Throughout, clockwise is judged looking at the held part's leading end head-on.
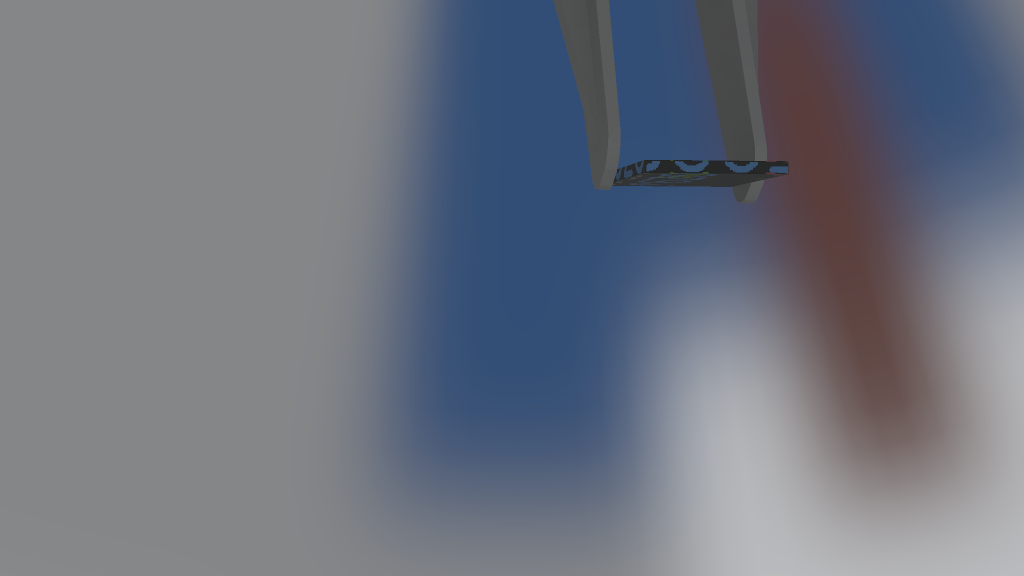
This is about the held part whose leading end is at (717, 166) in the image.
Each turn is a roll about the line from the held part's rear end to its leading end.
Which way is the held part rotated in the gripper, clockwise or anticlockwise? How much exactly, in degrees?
Anticlockwise, 5.0 degrees
